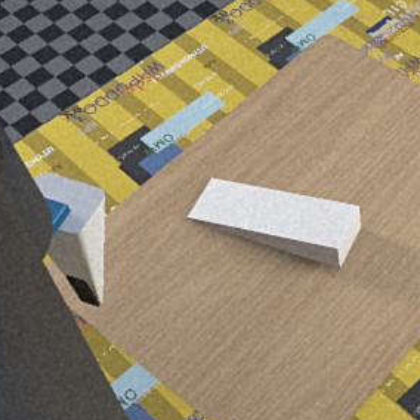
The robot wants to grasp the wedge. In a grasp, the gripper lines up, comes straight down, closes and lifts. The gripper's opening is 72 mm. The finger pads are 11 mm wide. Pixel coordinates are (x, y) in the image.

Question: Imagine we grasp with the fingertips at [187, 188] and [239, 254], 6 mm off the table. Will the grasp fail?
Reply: Yes
